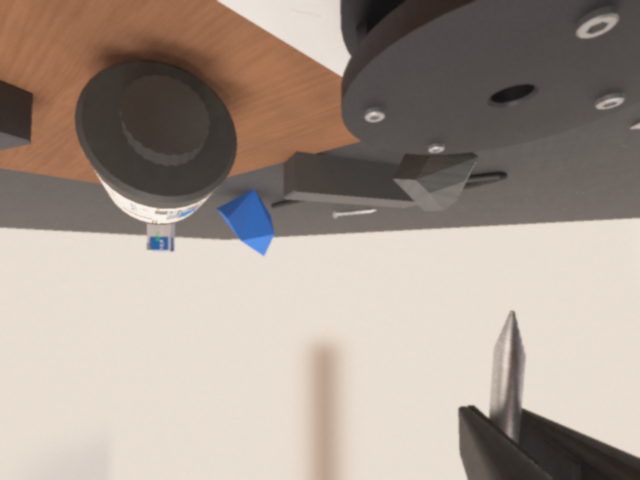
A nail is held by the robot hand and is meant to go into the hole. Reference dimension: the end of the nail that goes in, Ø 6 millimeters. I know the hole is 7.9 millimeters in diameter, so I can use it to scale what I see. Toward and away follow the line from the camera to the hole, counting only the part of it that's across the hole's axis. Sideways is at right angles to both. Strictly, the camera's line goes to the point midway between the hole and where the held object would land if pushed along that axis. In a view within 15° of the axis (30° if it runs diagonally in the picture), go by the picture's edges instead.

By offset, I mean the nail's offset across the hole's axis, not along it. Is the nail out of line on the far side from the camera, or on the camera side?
On the far side from the camera, 2.4 mm.

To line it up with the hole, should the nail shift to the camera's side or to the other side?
the camera's side

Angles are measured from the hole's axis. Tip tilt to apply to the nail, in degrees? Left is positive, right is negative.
+6°

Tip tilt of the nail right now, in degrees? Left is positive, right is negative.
-6°

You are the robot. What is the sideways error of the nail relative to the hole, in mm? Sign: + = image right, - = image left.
-1.5 mm

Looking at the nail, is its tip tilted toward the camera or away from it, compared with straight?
toward
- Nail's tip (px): (512, 311)
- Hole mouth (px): (511, 96)
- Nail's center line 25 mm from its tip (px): (504, 420)
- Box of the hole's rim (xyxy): [490, 86, 534, 105]
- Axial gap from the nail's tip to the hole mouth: 45.0 mm
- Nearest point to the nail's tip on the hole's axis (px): (521, 313)
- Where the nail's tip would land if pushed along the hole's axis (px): (504, 103)
